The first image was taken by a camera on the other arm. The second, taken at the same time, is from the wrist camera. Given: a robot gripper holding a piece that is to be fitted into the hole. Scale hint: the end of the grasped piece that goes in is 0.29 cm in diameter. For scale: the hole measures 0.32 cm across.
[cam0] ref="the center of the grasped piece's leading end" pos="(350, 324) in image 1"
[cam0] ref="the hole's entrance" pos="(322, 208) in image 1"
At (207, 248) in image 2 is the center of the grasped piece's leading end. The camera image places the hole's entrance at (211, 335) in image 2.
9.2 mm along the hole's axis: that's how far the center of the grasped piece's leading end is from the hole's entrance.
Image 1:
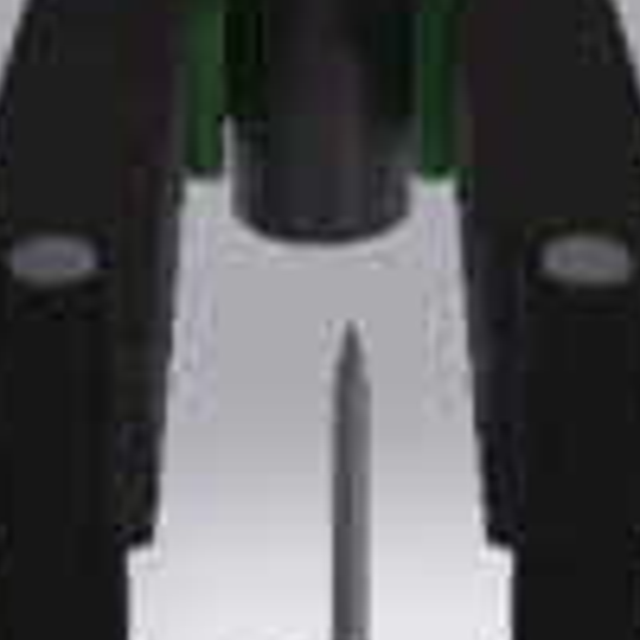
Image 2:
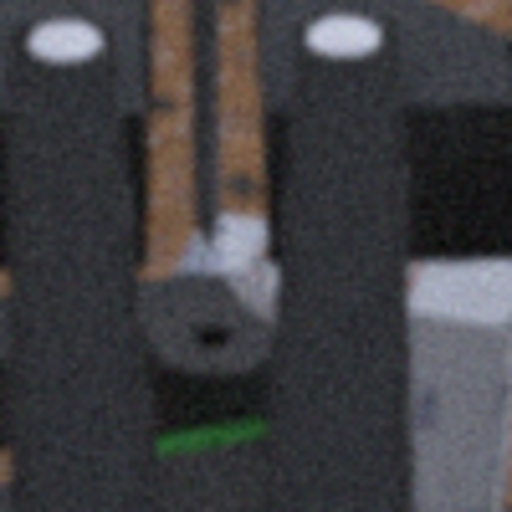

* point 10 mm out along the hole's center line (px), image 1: (324, 336)
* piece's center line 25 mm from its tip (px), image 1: (350, 626)
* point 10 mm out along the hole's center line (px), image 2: (213, 251)
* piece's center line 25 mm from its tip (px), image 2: (203, 24)
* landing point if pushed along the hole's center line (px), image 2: (206, 323)
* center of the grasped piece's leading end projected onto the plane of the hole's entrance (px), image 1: (349, 207)

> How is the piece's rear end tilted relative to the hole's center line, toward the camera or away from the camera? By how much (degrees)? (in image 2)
toward, 1°

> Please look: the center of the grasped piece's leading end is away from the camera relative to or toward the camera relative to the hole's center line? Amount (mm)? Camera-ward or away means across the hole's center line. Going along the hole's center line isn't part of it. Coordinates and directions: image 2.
away, 2 mm

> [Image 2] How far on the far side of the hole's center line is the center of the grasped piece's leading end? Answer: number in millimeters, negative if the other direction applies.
+2

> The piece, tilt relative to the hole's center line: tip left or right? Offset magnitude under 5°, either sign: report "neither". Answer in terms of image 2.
neither
